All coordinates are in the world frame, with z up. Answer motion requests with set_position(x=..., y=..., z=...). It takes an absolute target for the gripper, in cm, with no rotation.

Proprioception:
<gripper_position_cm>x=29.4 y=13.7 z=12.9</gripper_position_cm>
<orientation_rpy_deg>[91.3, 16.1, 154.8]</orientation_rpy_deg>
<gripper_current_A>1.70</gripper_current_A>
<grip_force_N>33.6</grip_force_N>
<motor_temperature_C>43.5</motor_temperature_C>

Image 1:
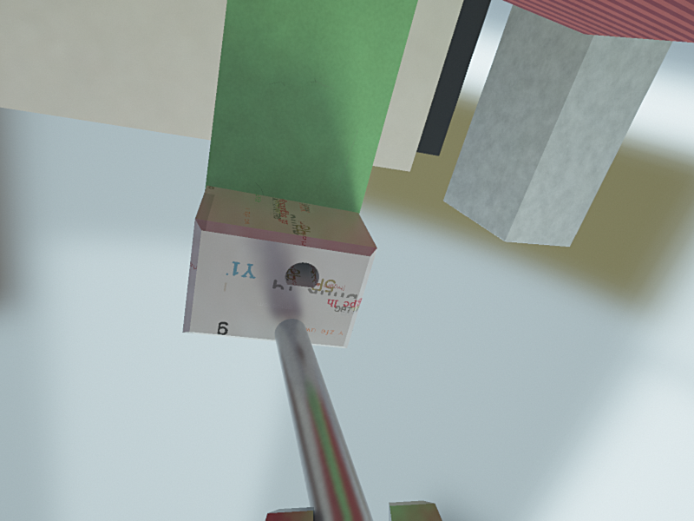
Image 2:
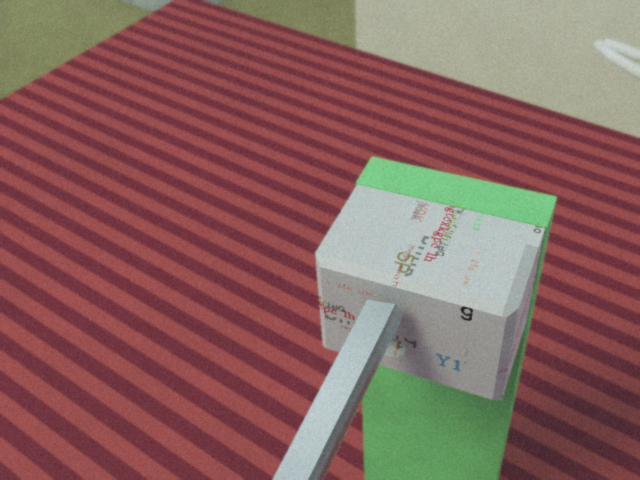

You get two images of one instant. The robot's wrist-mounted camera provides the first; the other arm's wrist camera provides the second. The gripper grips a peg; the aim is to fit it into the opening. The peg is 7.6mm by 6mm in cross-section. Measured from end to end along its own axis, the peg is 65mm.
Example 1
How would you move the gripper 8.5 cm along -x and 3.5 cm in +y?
set_position(x=20.9, y=17.2, z=12.9)
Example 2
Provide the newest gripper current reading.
1.70 A
